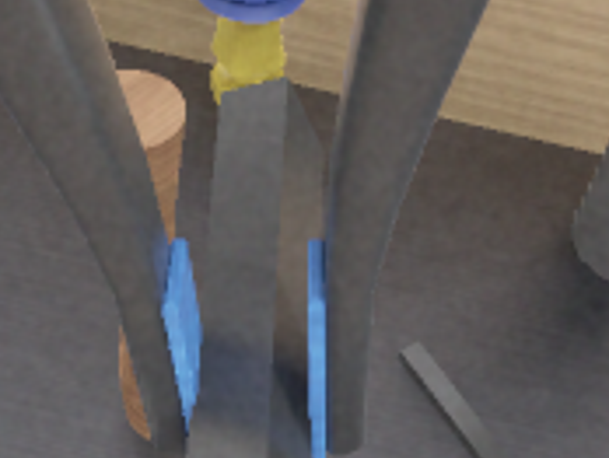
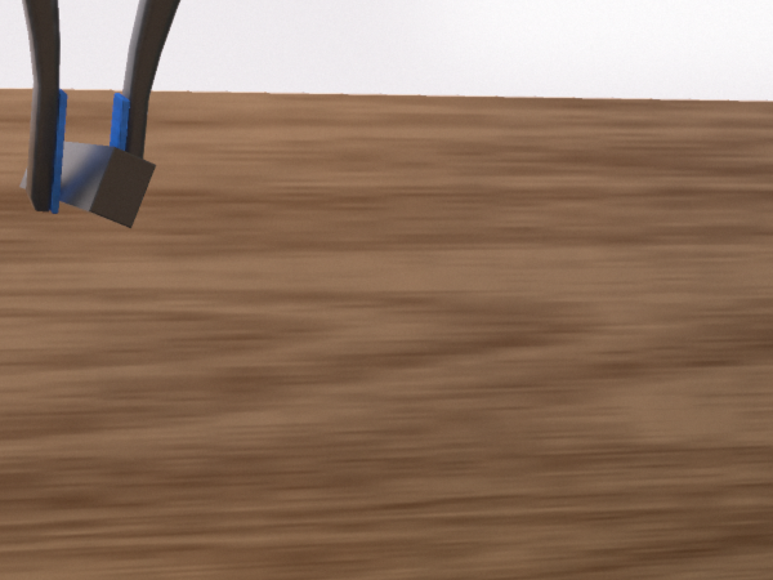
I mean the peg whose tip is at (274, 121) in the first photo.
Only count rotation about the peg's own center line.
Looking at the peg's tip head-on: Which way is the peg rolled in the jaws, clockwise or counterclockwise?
Clockwise
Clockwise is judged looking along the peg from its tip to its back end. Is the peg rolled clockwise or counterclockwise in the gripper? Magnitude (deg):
18.6 deg clockwise
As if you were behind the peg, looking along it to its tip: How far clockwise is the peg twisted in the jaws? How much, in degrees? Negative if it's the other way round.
-18.6
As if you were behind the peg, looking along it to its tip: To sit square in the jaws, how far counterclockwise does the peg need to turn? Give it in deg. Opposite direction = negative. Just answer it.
-18.6
